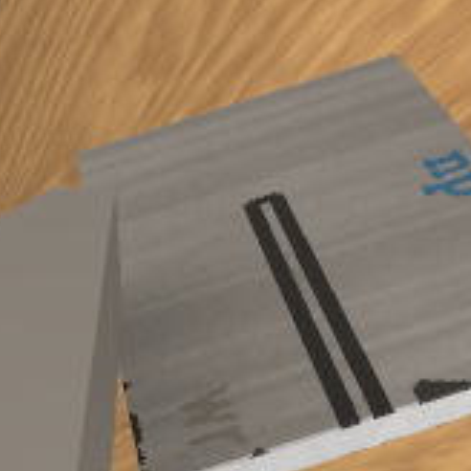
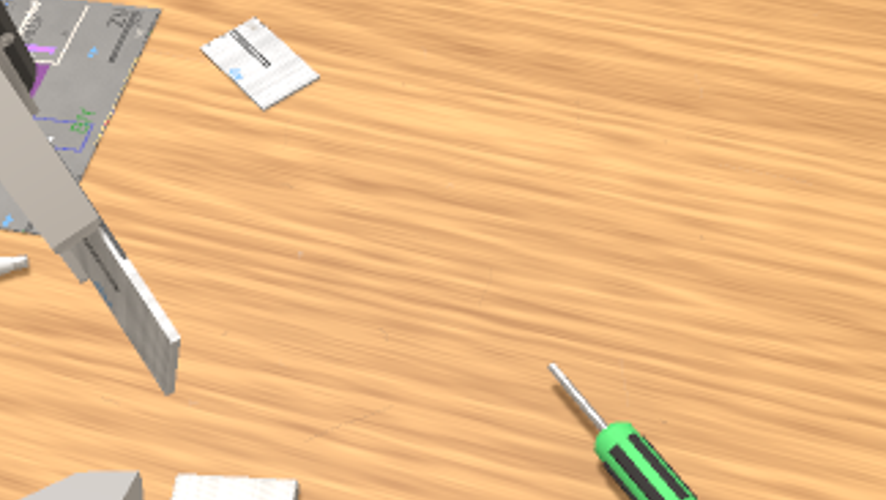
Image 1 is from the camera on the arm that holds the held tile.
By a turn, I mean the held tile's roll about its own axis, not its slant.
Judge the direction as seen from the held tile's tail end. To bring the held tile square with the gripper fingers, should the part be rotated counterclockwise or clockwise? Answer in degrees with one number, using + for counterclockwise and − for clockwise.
-13
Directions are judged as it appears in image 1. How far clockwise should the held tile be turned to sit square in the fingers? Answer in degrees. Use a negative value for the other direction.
13
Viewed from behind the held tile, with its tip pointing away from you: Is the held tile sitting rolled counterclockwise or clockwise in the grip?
Counterclockwise
